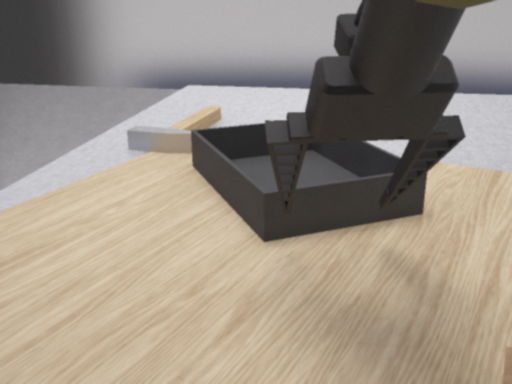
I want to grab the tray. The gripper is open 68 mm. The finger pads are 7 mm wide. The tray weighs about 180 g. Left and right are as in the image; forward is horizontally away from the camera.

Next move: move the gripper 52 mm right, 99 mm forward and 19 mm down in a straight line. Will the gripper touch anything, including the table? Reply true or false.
true
